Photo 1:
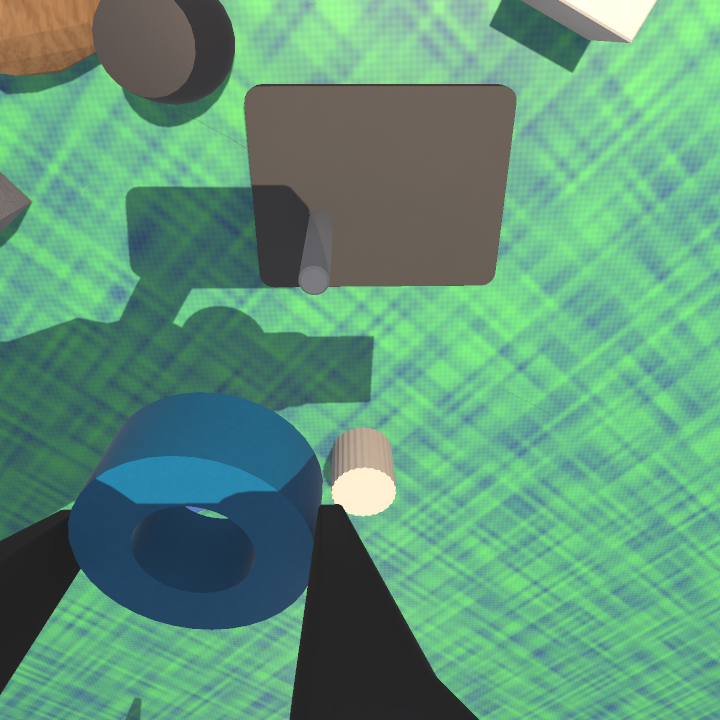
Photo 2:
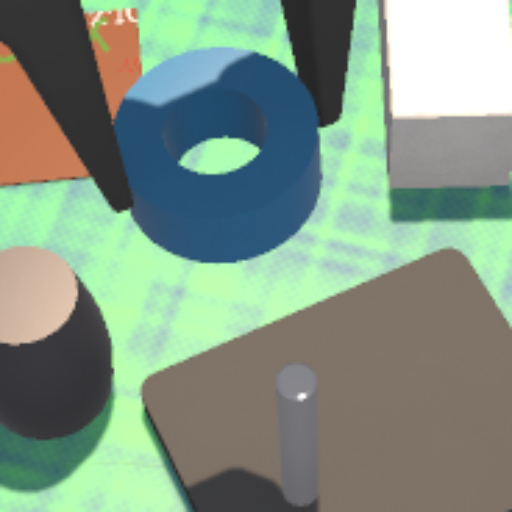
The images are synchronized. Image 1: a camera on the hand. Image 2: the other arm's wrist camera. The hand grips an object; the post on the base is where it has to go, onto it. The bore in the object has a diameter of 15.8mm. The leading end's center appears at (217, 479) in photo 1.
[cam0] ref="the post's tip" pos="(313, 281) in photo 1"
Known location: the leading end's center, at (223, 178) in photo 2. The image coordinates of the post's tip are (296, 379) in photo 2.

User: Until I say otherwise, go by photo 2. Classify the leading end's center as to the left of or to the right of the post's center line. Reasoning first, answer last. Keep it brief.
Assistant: Leading end at (223, 178), post at (296, 379)
Gap along the axis ≈ 78.3 mm
Pushed straight on, it lands at (245, 397)
Its miss has a component of 52.1 px left
Scale that way ≈ 5.06 px/mm
Offset = 52.1 / 5.06 = 10.3 mm
So: left
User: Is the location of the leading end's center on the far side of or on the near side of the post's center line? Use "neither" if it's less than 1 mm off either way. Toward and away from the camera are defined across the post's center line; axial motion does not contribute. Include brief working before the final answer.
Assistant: Photo 2: leading end at (223, 178), post at (296, 379)
Photo 1: leading end at (217, 479), post at (313, 281)
Let g be the gap along the axis, d the offset away from photo 2's camera, and s the offset to the right in photo 2
s ≈ -10.3 mm
In photo 2 it looks 32.2 mm out along the axis: 0.45 g + 0.89 d + 0.03 s = 32.2
In photo 1 it looks 30.6 mm out along the axis: 0.38 g - 0.9 d + 0.22 s = 30.6
Solving: g = 78.7 mm, d = -3.3 mm
So: near side
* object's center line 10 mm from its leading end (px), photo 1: (200, 530)
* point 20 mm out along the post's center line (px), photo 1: (310, 314)
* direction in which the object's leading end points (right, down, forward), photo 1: [0.01, -0.50, 0.87]
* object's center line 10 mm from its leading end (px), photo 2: (217, 143)
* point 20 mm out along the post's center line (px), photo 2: (294, 331)
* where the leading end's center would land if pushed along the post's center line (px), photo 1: (273, 278)
